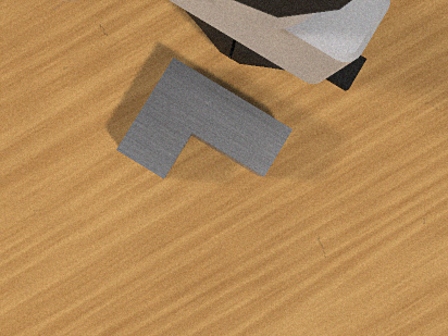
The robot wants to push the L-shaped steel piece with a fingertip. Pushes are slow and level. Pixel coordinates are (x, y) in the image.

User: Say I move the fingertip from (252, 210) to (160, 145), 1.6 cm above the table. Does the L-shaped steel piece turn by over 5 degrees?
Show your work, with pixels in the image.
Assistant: In the image, it goes mostly left.
The center of mass is at (200, 125).
The push's line passes below the center of mass.
Pushing left, below the center of mass, turns it clockwise.
Answer: Yes.
